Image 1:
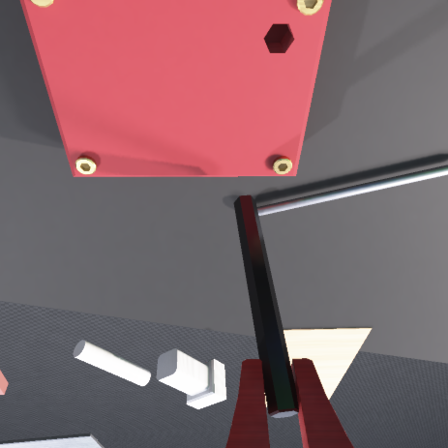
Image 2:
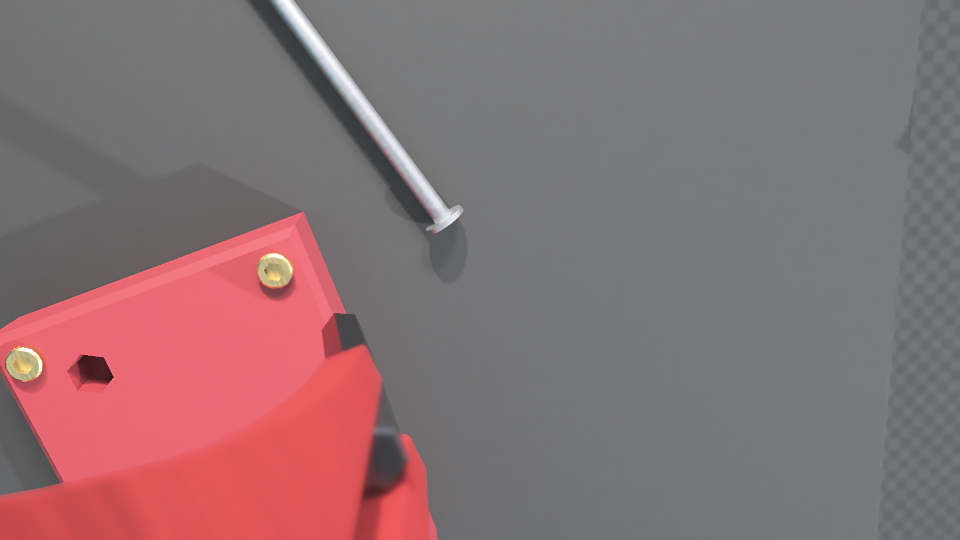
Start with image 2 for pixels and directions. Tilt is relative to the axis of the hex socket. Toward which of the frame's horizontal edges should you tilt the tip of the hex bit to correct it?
Toward the top edge

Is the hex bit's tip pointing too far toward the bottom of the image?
Yes

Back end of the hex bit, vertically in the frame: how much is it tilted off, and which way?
6°, up

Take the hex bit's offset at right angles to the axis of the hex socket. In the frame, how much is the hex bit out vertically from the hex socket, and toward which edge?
9 mm, toward the top edge

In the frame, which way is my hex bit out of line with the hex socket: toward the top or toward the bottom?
top

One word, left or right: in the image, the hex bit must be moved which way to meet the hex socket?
left

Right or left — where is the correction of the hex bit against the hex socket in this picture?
Left

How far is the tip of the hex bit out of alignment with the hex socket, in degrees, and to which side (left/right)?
6 degrees, left

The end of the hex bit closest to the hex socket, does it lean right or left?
It leans left.

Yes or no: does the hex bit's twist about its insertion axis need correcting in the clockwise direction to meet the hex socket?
Yes

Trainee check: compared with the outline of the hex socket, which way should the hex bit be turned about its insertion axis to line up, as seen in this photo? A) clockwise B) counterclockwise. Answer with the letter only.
A

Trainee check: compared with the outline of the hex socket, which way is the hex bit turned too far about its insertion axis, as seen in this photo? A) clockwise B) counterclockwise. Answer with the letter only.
B
